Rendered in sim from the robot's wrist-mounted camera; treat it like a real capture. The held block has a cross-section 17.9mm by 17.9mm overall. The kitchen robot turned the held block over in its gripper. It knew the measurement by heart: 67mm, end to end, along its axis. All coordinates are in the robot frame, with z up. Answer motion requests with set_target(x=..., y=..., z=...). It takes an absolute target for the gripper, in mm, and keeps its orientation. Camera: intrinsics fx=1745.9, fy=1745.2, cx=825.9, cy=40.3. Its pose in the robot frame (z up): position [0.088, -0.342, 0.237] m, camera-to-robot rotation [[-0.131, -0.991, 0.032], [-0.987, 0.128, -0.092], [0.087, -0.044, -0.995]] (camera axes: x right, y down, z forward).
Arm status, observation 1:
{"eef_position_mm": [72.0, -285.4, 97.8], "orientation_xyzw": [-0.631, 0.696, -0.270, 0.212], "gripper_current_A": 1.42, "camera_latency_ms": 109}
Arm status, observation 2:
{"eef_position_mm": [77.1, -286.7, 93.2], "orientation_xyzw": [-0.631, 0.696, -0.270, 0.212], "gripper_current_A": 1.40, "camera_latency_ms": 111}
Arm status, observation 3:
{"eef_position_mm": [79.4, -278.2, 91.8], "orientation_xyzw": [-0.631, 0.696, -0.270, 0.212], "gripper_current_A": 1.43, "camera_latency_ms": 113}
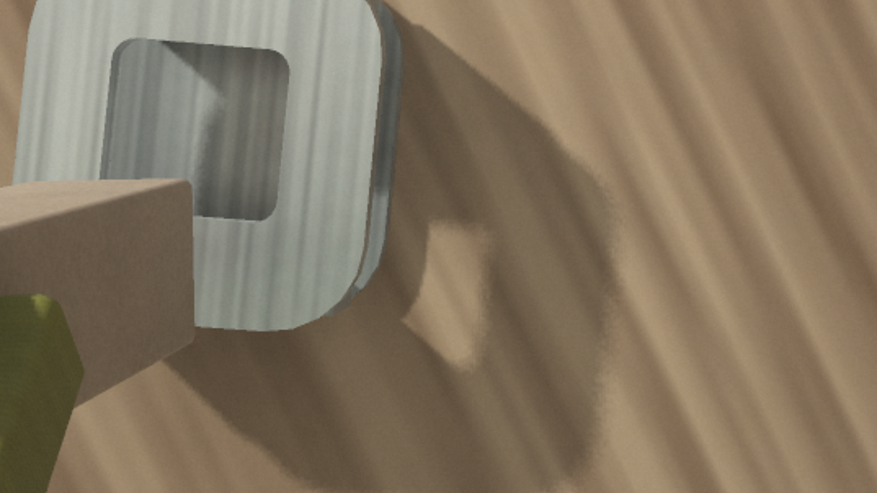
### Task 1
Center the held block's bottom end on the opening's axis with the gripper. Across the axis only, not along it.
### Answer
set_target(x=93.0, y=-282.1, z=91.8)
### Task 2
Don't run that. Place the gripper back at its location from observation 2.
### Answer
set_target(x=77.1, y=-286.7, z=93.2)
